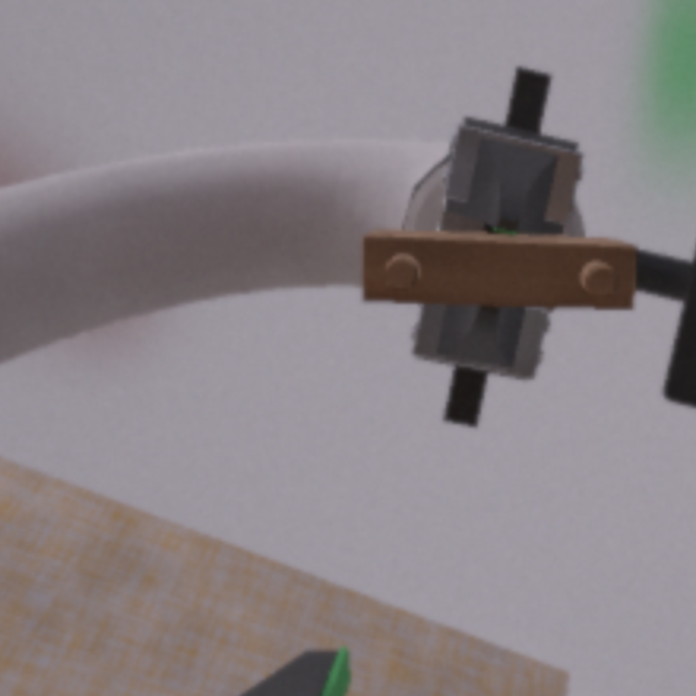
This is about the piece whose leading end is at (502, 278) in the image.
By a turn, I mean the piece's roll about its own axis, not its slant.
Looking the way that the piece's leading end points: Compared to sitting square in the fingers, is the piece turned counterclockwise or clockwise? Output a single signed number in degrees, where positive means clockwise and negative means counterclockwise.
10.3
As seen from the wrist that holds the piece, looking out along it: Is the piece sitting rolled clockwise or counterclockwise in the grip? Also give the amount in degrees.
clockwise, 10.3°
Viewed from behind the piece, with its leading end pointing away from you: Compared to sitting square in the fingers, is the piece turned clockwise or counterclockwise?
clockwise
